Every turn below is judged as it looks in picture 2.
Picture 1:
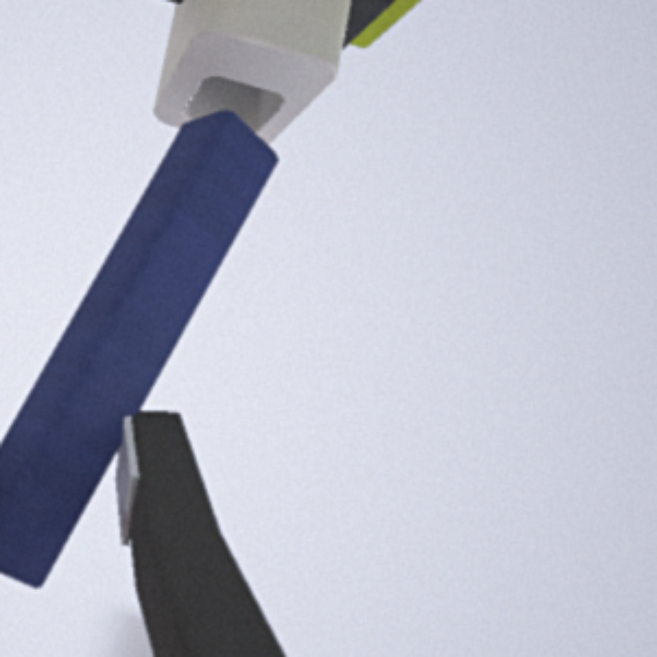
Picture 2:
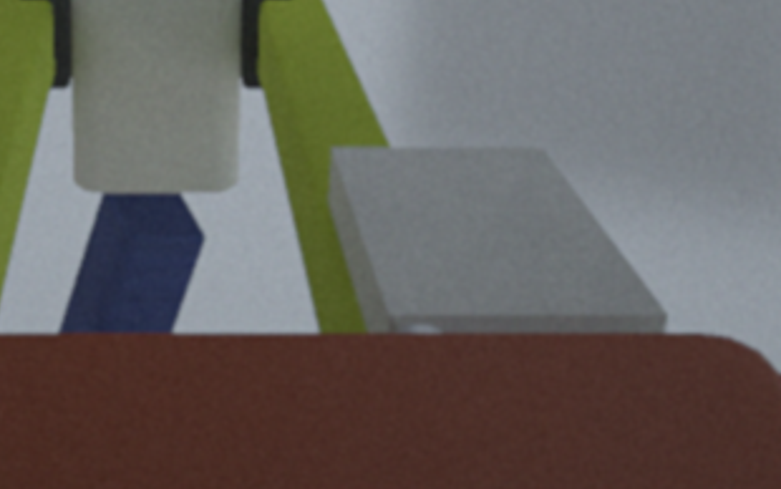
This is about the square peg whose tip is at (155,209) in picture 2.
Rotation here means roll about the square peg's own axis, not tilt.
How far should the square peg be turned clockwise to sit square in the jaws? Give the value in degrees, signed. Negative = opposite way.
27
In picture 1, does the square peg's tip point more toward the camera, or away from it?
away
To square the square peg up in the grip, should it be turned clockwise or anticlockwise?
clockwise
